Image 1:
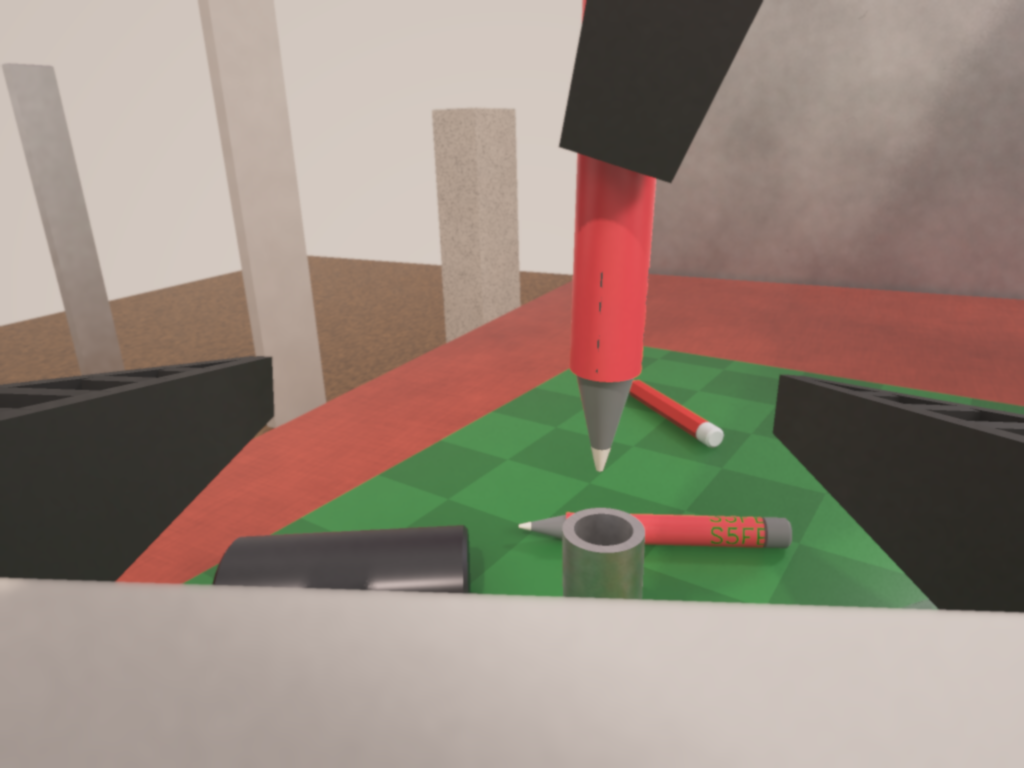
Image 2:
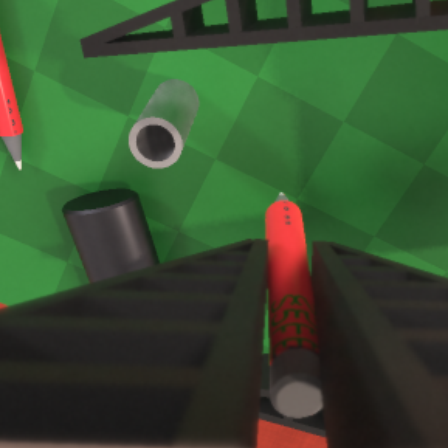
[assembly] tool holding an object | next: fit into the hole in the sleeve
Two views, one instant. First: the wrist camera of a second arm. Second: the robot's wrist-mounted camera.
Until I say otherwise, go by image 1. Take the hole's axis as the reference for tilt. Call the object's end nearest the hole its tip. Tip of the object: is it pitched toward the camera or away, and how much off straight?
Away, 2°
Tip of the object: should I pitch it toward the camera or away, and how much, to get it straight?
Toward, 2°
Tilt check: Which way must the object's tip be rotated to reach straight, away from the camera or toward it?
The tip must be rotated 2° toward the camera.
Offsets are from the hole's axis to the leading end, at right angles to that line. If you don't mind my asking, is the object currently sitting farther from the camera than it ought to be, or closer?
closer
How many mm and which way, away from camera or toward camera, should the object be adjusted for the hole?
42.5 mm away from the camera.
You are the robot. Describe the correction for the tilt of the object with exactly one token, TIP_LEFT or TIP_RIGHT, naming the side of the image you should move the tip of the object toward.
TIP_RIGHT
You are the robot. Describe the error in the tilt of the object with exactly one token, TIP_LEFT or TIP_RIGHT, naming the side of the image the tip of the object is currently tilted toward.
TIP_LEFT
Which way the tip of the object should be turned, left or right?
It should be turned to the right.
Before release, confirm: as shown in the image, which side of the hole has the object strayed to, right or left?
Left
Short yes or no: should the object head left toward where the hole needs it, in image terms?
No
